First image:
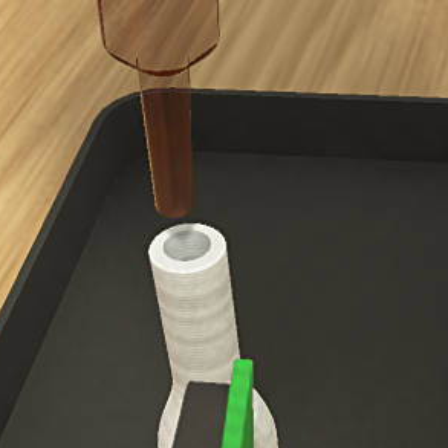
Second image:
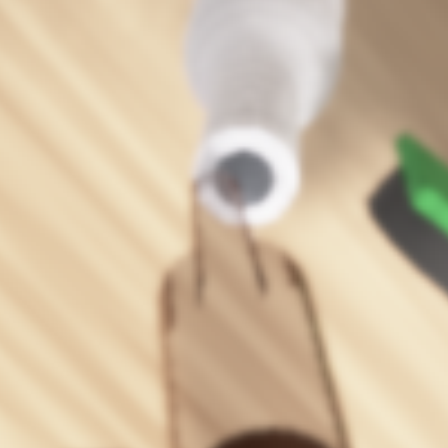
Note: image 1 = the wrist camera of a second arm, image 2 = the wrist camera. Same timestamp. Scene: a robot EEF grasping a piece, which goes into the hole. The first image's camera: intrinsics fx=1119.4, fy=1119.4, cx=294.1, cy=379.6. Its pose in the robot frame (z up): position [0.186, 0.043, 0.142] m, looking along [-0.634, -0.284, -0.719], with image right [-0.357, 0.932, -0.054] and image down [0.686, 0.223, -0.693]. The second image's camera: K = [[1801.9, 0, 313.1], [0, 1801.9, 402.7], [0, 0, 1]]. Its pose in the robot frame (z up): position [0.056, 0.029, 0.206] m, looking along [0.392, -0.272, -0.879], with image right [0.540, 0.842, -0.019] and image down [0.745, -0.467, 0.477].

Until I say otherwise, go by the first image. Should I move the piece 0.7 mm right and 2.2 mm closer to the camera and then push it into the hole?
Not yet. Tilt the piece's tail end 4° left and 7° farther from the camera, pivoting on its tip. Then make that move, and push it straight in.

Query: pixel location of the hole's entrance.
x=187, y=245

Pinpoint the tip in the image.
x=174, y=204

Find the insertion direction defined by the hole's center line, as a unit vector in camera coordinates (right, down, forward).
[0.05, 0.69, 0.72]

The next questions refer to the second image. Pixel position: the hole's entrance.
x=244, y=179

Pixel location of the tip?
x=214, y=193

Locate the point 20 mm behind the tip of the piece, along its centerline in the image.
x=232, y=293

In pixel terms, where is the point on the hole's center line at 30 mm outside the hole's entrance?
x=221, y=333

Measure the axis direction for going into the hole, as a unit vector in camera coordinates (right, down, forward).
[0.02, -0.48, 0.88]

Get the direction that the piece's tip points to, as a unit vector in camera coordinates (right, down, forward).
[-0.11, -0.47, 0.87]

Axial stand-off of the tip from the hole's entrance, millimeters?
4.3 mm

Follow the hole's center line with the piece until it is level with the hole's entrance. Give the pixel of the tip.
x=218, y=175

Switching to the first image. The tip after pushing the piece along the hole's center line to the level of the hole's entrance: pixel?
x=179, y=234
